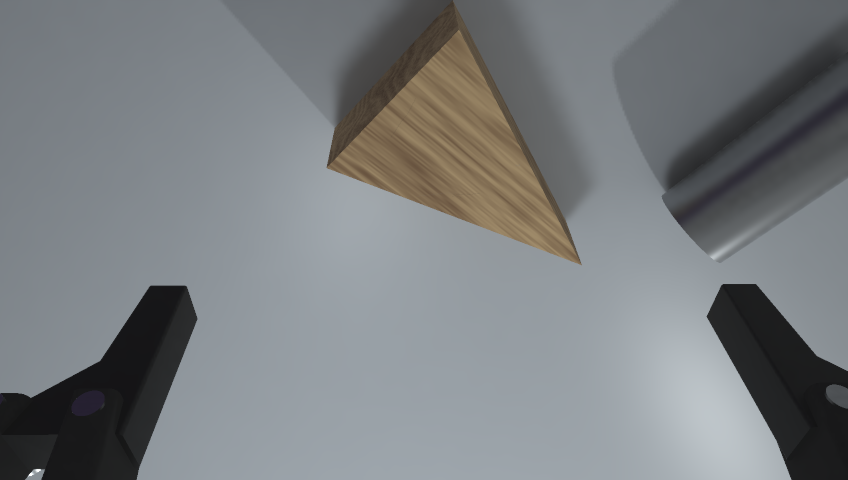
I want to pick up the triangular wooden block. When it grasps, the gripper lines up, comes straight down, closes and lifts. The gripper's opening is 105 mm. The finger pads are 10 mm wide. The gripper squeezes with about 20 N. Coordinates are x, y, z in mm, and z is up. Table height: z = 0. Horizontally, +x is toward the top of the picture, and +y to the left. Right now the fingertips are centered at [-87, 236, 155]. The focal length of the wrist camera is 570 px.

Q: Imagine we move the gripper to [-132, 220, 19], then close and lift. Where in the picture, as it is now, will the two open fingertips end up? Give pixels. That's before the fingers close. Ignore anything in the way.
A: [347, 152] and [586, 153]

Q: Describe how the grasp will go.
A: A finger hits the triangular wooden block on the way in.

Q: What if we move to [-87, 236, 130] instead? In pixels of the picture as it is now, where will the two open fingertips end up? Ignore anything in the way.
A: [224, 225] and [669, 225]

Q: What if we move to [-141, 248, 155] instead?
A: [197, 452] and [601, 447]

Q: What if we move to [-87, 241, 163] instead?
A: [152, 333] and [704, 330]

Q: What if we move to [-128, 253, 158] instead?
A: [159, 434] and [595, 429]

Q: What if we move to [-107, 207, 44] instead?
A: [370, 127] and [648, 129]

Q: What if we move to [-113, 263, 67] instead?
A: [205, 177] and [507, 177]

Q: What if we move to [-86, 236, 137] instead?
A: [216, 242] and [680, 242]

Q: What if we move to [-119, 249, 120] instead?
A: [209, 295] and [579, 294]
